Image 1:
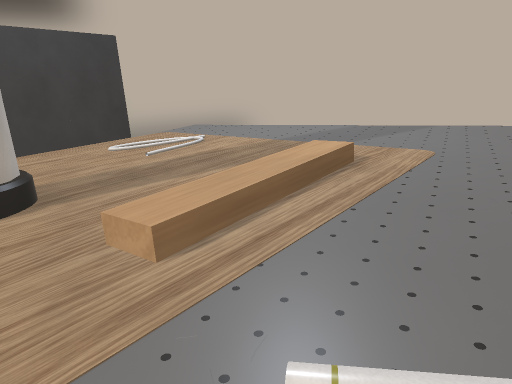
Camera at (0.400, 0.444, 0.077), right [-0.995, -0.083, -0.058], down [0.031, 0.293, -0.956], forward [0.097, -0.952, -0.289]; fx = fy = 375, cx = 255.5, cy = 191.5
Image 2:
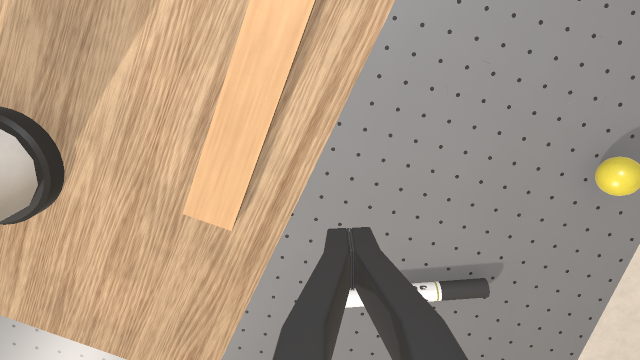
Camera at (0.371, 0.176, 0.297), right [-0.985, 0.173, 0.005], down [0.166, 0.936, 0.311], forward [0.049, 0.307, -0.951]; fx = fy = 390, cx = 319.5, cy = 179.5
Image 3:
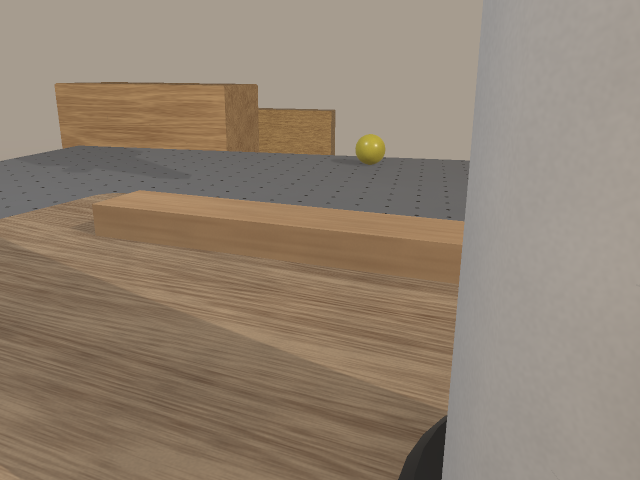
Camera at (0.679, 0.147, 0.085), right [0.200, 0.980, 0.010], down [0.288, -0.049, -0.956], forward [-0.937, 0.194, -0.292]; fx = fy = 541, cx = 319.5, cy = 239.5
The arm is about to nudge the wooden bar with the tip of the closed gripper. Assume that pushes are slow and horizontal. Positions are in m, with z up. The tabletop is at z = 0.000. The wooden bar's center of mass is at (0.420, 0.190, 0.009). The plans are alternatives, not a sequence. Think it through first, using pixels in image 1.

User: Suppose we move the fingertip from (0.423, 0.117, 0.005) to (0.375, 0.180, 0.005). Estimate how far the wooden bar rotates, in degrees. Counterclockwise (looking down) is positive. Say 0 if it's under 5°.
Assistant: Center of mass: (263, 179)
Path: (265, 162) to (326, 178)
Looking along the push, its line passes 0.042 m left of the center of mass.
Pushing on the left turns it clockwise.
Answer: -30

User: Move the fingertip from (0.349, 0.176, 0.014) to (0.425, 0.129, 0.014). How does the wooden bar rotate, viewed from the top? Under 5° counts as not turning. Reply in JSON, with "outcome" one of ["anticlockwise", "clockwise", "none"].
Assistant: Center of mass: (263, 179)
Path: (362, 164) to (262, 155)
Looking along the push, its line passes 0.049 m right of the center of mass.
Pushing on the right turns it counterclockwise.
Answer: {"outcome": "anticlockwise"}

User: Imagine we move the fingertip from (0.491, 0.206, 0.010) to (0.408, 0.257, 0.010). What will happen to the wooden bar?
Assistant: Center of mass: (263, 179)
Path: (157, 187) to (277, 210)
Looking along the push, its line passes 0.051 m right of the center of mass.
Pushing on the right turns it counterclockwise.
Answer: It slides, and turns counterclockwise by about 35° (seen from above).

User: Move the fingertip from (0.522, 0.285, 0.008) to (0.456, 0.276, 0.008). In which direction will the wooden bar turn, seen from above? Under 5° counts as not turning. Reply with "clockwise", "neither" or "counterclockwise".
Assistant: Center of mass: (263, 179)
Path: (40, 240) to (178, 229)
Looking along the push, its line passes 0.080 m right of the center of mass.
Pushing on the right turns it counterclockwise.
Answer: counterclockwise
